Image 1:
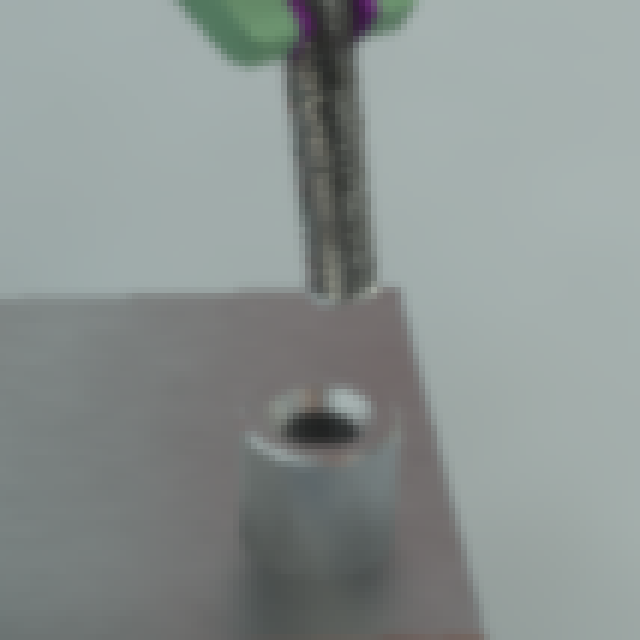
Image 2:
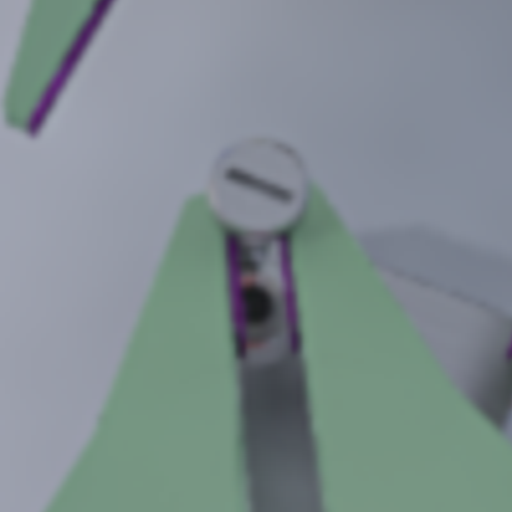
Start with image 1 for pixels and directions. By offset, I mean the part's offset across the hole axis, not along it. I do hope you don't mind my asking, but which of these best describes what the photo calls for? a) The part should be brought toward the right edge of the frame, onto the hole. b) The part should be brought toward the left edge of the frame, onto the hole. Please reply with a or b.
b
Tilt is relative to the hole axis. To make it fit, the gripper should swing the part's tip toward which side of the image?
Left
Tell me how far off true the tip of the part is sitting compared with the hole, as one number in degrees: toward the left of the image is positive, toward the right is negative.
-7°
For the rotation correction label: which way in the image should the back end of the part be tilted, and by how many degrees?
Right, 7°
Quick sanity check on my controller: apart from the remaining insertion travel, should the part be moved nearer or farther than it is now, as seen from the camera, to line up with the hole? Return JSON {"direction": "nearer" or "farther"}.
{"direction": "farther"}
